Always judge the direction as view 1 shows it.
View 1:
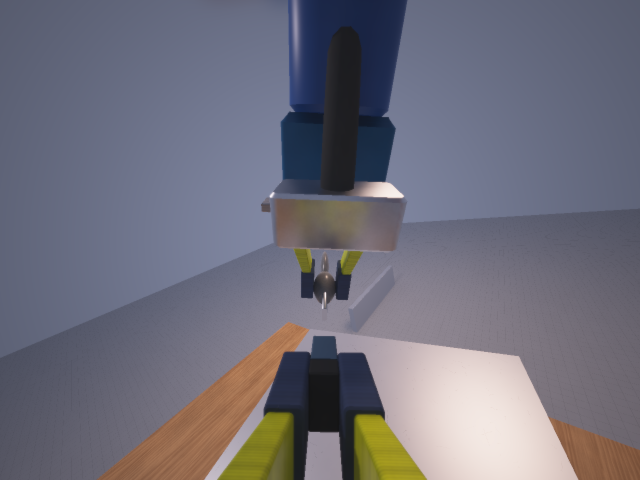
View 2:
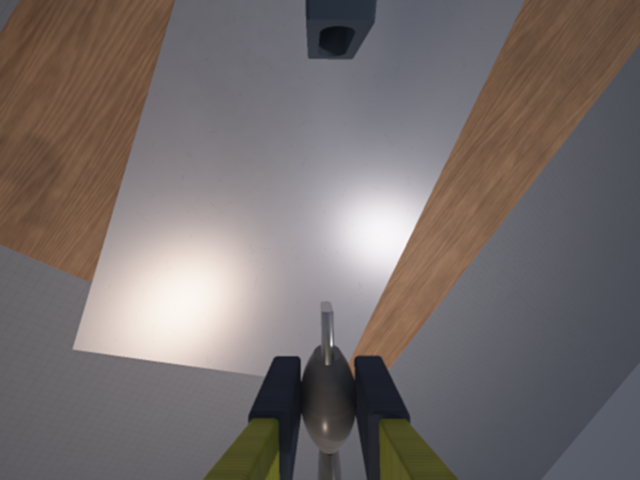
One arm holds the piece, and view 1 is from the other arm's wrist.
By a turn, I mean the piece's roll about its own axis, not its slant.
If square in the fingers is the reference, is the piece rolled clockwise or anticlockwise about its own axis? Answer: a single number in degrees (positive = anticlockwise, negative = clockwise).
3
